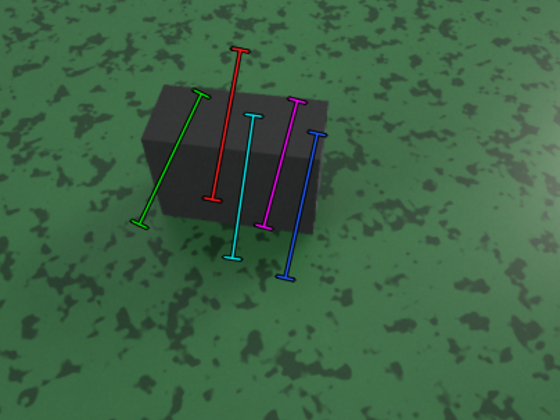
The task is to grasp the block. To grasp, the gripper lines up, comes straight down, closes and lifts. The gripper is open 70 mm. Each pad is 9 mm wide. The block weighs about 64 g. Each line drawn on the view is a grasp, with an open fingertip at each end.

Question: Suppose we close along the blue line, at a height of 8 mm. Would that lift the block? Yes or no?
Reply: Yes
